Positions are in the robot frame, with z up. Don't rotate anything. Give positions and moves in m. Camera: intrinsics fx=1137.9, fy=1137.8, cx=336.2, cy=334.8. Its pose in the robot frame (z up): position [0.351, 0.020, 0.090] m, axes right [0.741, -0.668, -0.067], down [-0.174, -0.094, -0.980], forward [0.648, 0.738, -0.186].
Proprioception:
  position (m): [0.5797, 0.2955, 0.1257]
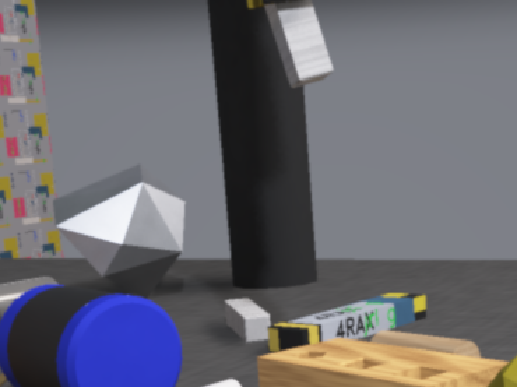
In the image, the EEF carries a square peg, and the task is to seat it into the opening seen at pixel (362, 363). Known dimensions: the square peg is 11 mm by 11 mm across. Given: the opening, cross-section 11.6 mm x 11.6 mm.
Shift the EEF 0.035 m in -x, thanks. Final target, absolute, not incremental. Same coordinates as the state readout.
[0.5447, 0.2955, 0.1257]
